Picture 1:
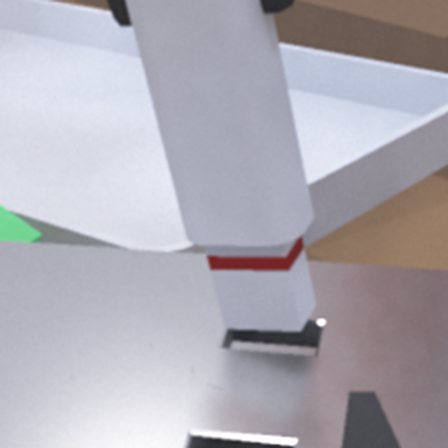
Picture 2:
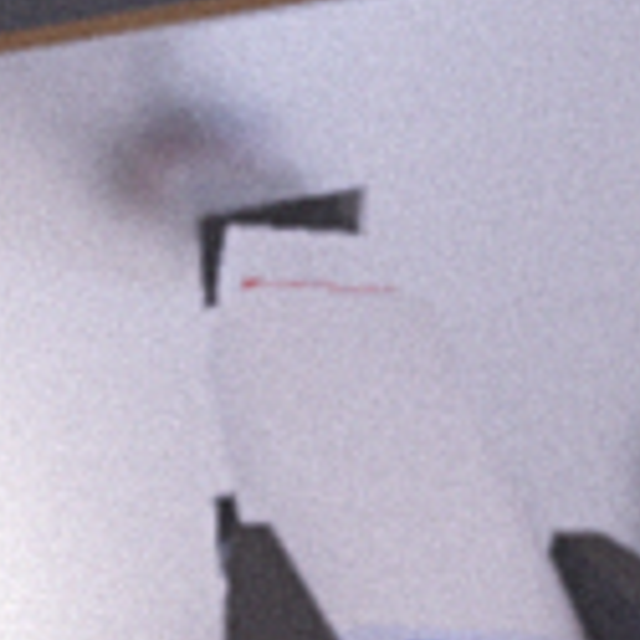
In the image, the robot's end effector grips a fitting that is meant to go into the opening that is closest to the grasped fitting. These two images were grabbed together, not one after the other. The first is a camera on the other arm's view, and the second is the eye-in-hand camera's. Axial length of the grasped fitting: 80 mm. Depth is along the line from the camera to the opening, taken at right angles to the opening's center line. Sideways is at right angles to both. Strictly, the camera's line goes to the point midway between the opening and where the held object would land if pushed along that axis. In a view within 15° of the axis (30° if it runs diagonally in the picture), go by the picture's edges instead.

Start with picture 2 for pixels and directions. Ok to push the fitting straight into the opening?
Not yet. Swing the fitting's tail end 8° right and 6° away from the camera, pivoting on its tip. Twist it 11° counterclockwise, as seen from its tail end. Then push it straight in.

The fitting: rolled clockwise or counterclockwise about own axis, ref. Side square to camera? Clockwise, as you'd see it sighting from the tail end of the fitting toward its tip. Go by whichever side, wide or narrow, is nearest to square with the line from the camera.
clockwise
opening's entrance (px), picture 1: [272, 334]
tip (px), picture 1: [270, 318]
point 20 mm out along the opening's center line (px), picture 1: [267, 198]
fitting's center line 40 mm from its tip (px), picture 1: [203, 25]
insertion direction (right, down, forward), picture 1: [0.05, 0.86, 0.51]
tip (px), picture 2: [293, 264]
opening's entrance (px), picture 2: [283, 247]
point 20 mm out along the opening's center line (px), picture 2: [380, 378]
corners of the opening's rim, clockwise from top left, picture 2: [202, 219], [360, 190], [362, 275], [206, 304]
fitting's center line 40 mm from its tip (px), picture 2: [401, 575]
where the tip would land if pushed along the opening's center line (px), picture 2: [282, 249]
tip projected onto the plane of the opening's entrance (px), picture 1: [271, 334]
